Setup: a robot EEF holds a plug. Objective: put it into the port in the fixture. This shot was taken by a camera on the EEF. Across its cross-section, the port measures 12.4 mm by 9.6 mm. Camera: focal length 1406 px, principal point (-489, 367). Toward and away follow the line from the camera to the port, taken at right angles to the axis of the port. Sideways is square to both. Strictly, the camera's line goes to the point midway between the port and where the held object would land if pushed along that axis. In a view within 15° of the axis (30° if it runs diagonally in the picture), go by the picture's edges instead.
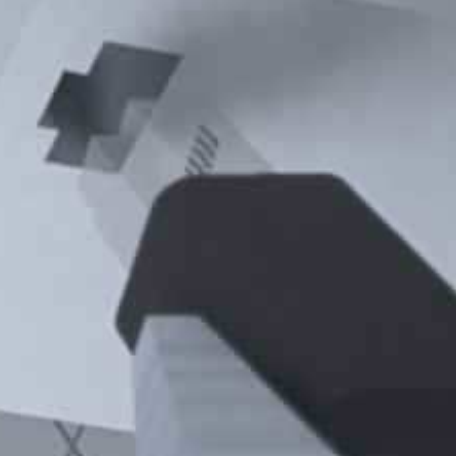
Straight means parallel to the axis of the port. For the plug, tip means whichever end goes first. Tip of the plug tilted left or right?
Left
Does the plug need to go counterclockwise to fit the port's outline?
No
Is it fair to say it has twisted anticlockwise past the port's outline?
Yes
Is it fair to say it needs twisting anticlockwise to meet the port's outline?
No
